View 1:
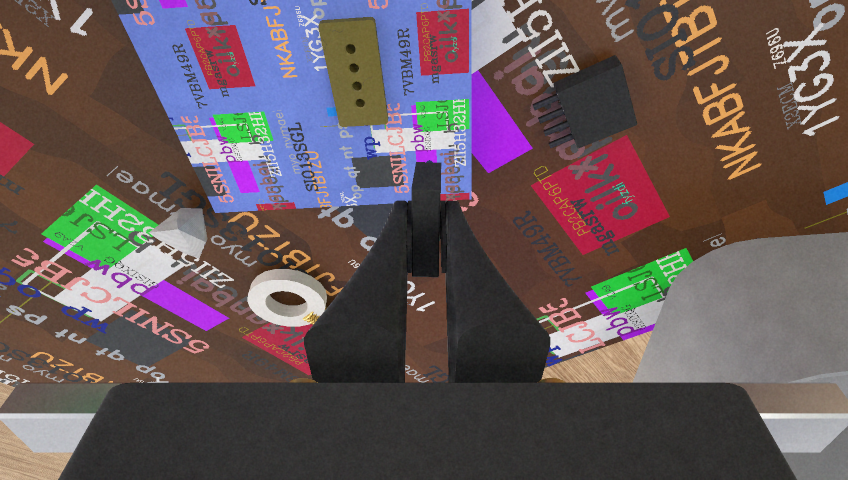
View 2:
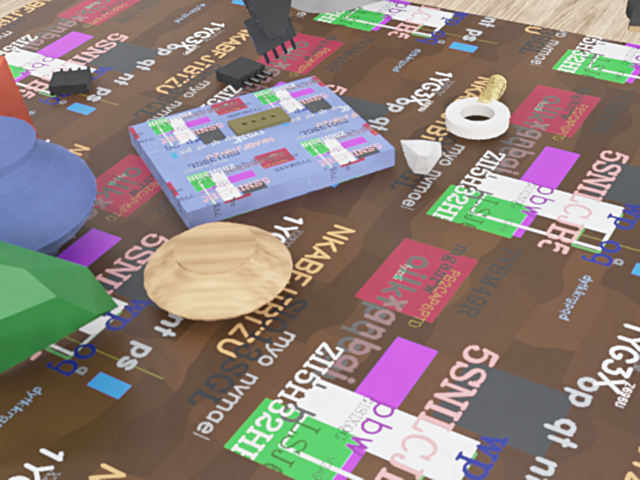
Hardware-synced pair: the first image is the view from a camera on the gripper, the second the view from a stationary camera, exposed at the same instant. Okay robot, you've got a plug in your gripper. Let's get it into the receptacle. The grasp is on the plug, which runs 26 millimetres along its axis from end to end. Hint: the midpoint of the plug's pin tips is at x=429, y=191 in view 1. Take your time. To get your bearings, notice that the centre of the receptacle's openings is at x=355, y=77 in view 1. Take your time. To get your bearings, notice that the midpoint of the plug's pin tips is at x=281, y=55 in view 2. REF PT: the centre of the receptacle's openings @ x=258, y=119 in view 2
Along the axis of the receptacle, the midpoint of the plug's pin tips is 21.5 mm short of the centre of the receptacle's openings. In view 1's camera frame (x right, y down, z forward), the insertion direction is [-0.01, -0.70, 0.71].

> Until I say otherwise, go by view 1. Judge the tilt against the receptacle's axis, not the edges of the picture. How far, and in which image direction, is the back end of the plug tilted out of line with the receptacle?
4° to the left
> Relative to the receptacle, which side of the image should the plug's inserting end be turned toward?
Left
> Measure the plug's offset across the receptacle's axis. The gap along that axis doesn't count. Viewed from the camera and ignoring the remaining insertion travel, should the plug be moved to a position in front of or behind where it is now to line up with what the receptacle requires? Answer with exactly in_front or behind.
in_front
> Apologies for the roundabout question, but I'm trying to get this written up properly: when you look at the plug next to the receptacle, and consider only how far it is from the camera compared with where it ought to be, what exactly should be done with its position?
Move it closer to the camera
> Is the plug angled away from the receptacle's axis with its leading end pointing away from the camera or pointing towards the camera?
away
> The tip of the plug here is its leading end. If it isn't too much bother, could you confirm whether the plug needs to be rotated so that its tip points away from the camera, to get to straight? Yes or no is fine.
No
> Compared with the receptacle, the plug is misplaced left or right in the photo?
Right
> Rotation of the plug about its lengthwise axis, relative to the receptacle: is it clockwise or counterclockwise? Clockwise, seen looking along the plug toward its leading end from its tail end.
clockwise
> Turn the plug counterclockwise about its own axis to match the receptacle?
yes
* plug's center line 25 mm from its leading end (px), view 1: x=425, y=234
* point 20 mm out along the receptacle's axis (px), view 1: x=347, y=117
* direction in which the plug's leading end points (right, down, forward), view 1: [0.04, -0.45, 0.89]
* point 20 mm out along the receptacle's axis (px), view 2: x=255, y=83
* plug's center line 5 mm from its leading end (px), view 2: x=278, y=47
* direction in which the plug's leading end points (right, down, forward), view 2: [0.31, 0.66, 0.68]
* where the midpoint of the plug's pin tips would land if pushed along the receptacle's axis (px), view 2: x=285, y=93
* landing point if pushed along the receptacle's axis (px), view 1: x=428, y=145
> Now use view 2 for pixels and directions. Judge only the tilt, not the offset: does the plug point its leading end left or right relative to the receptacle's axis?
right
